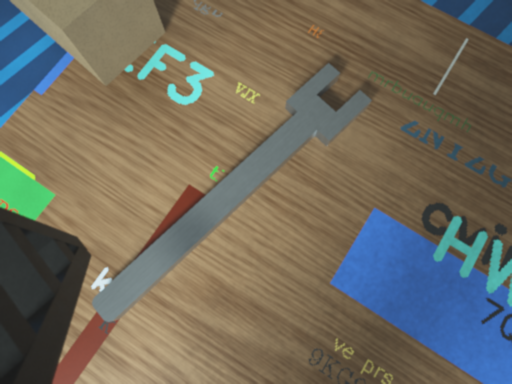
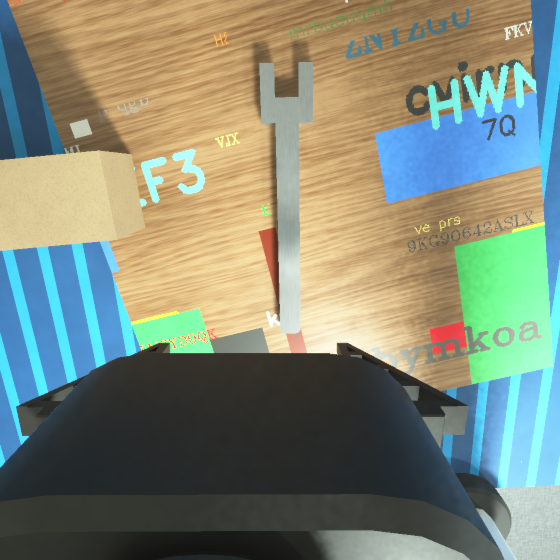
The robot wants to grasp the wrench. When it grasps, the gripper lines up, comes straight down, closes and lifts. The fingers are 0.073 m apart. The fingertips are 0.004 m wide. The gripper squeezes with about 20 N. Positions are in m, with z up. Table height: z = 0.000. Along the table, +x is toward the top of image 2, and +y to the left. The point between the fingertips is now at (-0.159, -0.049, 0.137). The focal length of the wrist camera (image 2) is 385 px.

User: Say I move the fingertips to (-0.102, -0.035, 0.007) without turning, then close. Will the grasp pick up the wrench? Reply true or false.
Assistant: false

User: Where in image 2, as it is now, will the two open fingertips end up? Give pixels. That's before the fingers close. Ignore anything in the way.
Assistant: (193, 196) and (293, 196)

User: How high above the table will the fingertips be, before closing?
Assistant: 0.007 m
